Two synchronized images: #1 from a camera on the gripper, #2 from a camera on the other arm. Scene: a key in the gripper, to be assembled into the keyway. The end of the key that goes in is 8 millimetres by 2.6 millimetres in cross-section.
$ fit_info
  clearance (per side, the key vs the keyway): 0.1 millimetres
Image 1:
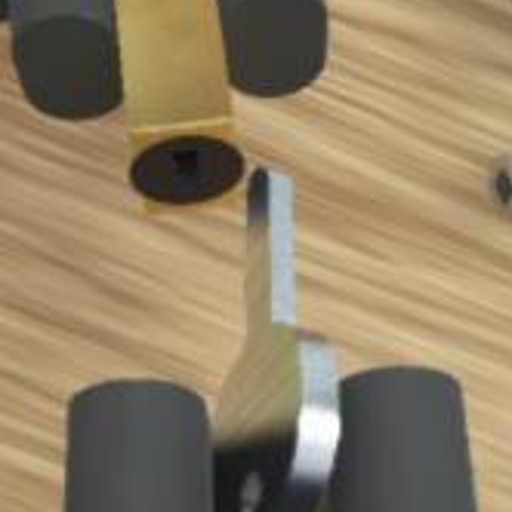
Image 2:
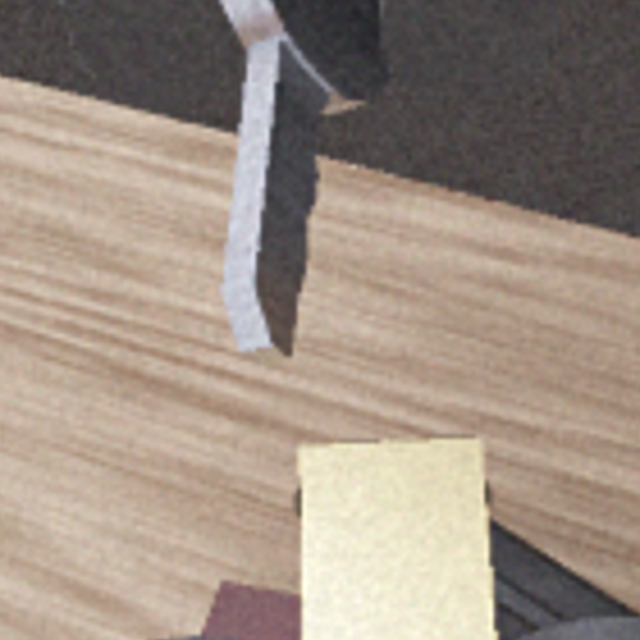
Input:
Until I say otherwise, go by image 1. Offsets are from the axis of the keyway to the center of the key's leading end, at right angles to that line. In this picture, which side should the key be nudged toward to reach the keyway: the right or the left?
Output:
It should be nudged toward the left.
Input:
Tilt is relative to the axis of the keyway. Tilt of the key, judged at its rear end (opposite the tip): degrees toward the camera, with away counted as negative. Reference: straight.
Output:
7°
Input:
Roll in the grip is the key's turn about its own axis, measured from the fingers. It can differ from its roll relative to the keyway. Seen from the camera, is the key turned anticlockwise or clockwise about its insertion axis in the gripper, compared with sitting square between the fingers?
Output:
Clockwise
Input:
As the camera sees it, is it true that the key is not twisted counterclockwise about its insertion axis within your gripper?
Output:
Yes
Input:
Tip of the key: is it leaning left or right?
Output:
Right.
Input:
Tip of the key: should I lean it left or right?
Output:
Left.
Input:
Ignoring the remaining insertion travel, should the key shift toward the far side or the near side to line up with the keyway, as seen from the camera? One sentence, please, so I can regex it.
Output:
It should shift toward the far side.
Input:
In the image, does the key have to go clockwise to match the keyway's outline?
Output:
No.
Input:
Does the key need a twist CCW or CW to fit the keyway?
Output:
It needs a 28° twist CCW.
